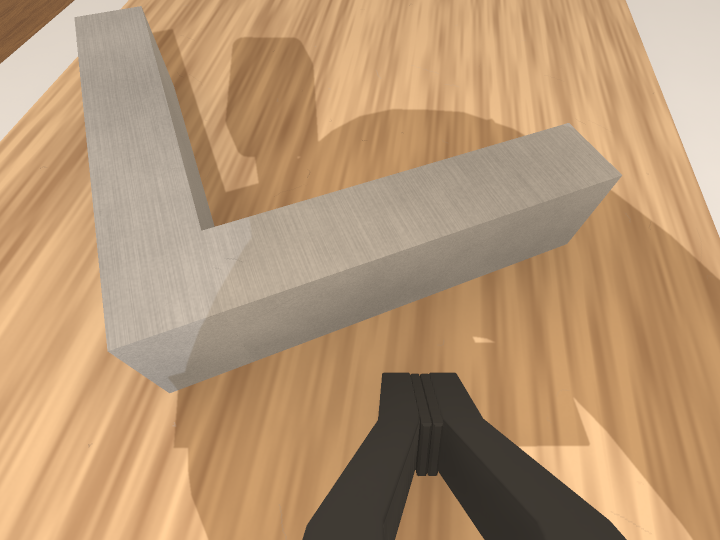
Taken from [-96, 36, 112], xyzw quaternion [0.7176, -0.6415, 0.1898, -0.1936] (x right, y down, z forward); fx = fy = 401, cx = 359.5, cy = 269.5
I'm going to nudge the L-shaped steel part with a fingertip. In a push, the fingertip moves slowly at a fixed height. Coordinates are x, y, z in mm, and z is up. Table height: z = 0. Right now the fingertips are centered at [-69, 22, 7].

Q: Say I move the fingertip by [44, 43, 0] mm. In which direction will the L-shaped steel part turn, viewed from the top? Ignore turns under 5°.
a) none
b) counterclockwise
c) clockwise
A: a

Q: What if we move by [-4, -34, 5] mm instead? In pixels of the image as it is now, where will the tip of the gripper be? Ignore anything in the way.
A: [561, 425]

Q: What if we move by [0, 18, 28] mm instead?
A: [348, 351]

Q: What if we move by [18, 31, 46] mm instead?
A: [288, 217]
